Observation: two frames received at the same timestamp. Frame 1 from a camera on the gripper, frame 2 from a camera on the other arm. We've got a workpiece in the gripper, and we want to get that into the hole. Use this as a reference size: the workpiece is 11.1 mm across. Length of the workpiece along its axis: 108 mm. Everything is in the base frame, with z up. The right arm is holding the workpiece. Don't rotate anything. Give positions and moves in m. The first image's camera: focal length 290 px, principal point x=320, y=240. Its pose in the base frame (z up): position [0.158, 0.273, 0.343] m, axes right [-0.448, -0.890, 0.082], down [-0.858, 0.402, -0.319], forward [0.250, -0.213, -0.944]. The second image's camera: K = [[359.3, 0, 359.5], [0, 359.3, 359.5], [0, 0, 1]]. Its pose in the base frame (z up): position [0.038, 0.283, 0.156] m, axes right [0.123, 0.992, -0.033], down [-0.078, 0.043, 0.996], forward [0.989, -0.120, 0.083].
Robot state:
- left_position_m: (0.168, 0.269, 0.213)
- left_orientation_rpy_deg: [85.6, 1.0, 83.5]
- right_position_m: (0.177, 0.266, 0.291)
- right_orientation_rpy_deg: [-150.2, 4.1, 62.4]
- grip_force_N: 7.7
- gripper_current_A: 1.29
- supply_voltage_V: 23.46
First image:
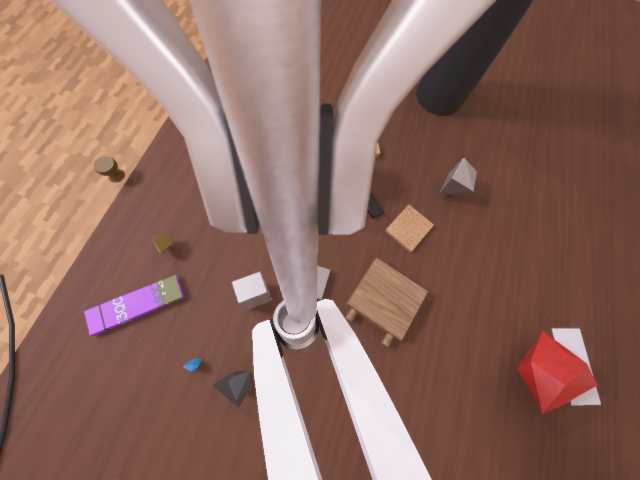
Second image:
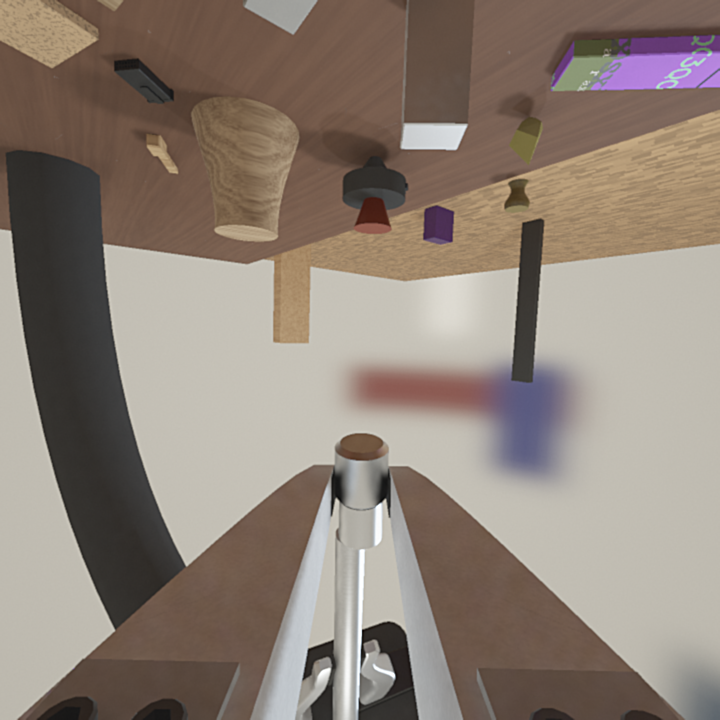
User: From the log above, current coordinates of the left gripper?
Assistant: (0.168, 0.269, 0.213)
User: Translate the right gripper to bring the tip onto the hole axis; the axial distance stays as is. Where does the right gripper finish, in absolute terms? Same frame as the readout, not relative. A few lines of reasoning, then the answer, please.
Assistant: Now at (0.177, 0.266, 0.291)
Move by (-0.001, 0.004, 0.000)
x: 0.177 - 0.001 = 0.176
y: 0.266 + 0.004 = 0.270
z: 0.291 + 0.000 = 0.291
=> (0.176, 0.270, 0.291)
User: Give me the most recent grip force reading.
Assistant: 7.7 N
